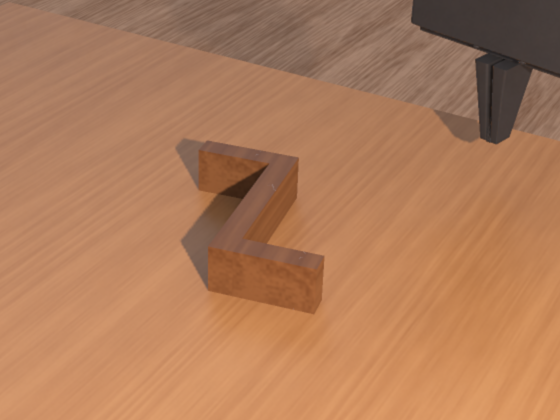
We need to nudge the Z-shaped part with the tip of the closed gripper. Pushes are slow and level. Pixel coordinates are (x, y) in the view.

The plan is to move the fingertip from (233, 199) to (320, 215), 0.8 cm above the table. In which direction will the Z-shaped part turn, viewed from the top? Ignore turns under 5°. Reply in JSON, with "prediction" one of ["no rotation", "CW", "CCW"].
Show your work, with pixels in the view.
In the view, it goes mostly right.
The center of mass is at (256, 220). Projected to the push's height, it's at (255, 229).
The push's line passes above the center of mass.
Pushing right, above the center of mass, turns it clockwise.
Answer: {"prediction": "CW"}
